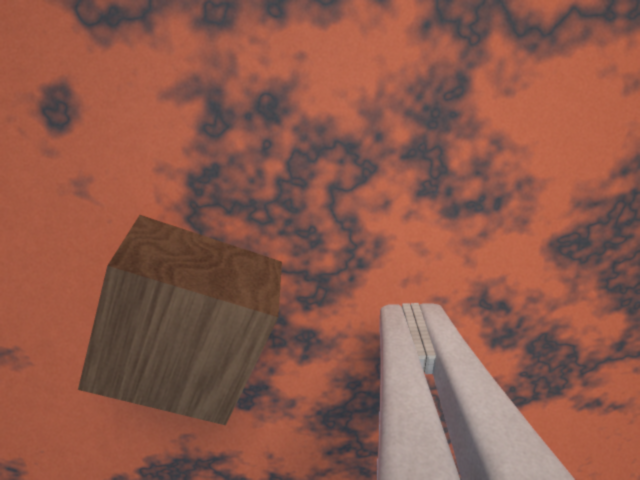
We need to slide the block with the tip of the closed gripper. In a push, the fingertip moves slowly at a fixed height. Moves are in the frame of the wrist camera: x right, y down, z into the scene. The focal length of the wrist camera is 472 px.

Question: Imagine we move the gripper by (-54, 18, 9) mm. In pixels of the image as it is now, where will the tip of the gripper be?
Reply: (206, 371)

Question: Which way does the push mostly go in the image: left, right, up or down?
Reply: left

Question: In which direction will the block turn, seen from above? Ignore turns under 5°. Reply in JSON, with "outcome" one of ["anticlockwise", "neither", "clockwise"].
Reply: {"outcome": "clockwise"}

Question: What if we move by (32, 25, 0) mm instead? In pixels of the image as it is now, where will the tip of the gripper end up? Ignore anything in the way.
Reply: (535, 409)
